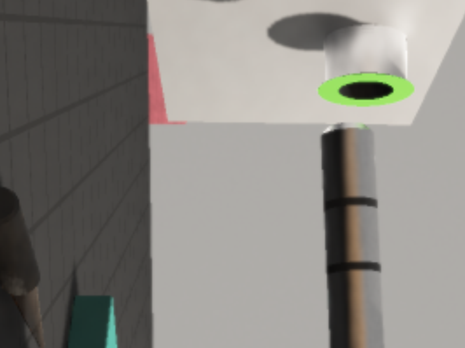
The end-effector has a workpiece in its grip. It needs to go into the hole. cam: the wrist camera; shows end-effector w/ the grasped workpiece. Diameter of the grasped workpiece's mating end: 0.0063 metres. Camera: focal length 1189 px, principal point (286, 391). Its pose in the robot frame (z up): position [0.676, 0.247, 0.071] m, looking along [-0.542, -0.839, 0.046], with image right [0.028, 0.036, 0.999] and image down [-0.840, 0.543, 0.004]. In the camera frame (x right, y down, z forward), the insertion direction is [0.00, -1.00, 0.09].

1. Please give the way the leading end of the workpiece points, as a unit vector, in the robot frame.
[0.80, -0.59, -0.04]

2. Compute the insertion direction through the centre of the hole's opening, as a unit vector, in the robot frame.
[0.79, -0.61, 0.00]

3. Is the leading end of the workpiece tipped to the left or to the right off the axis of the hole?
left

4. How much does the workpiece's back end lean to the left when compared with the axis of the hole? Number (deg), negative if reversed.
-2

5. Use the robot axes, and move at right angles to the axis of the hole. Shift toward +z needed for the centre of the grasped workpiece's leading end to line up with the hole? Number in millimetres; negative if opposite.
3.2

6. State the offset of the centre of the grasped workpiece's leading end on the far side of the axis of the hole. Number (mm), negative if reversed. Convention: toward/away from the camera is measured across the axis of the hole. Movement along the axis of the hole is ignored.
-8.9

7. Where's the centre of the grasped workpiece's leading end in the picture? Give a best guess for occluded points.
(347, 127)

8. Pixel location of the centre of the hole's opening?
(365, 90)

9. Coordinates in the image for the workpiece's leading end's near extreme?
(346, 122)

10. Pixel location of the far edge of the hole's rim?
(365, 99)

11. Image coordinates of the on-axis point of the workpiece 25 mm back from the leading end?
(356, 338)

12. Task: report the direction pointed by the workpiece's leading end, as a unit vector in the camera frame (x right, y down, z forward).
[-0.04, -1.00, 0.06]

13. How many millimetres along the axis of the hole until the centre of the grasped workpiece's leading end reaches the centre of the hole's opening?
7.5 mm

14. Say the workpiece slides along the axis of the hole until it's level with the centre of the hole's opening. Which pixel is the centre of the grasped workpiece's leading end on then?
(346, 65)

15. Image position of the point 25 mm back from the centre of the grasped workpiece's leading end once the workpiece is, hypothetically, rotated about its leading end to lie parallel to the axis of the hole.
(348, 337)

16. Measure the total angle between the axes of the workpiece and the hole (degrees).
3 degrees
